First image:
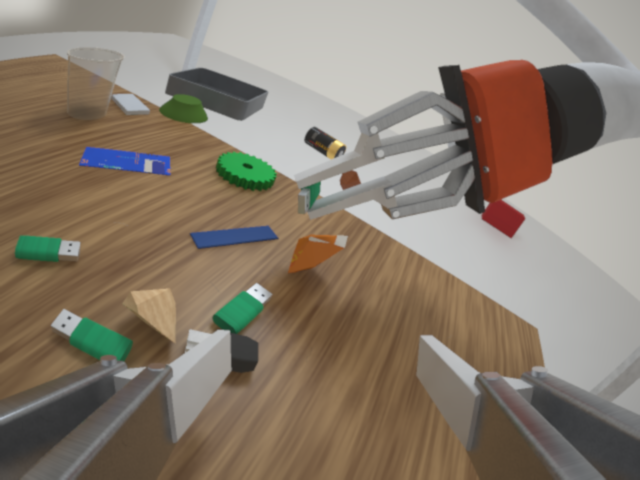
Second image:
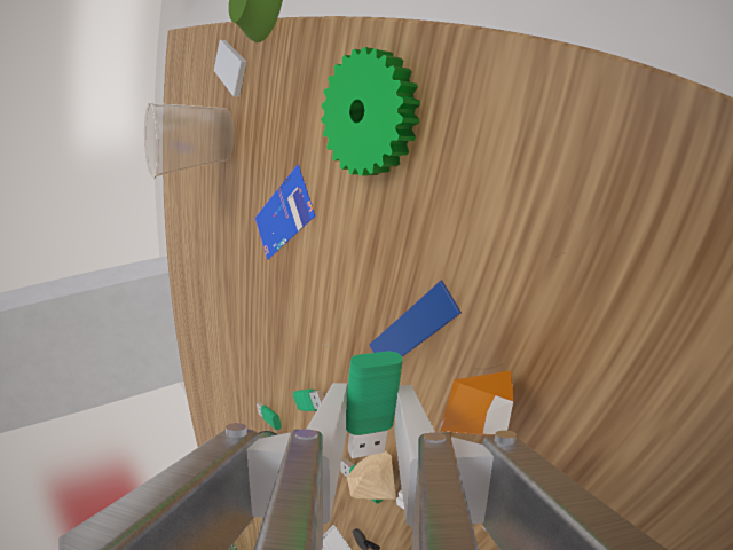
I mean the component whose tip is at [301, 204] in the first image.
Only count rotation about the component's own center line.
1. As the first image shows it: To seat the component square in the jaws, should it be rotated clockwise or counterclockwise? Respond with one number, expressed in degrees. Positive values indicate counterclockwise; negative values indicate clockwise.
20
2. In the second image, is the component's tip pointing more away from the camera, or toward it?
Away
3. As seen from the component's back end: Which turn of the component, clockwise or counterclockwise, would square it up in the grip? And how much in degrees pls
20 degrees clockwise
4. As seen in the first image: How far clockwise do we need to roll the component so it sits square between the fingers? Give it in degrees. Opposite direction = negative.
-20
